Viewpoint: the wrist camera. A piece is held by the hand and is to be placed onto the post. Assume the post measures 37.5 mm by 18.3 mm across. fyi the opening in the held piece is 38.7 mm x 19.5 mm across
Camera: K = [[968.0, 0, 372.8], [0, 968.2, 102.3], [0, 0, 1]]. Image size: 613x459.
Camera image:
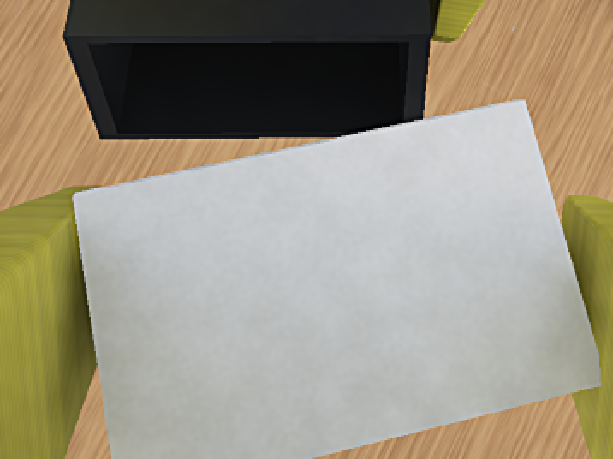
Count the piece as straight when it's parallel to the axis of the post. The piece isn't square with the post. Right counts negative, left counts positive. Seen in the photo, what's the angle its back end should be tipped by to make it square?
14°

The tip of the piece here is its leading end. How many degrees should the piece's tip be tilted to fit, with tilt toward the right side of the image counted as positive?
14°

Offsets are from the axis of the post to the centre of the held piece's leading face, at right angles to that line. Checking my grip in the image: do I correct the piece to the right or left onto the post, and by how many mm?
Left, 6 mm

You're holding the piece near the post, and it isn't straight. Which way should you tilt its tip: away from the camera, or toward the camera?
away

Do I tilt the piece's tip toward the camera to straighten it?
No.

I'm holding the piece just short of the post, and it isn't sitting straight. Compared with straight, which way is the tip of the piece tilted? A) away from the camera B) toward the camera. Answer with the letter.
B
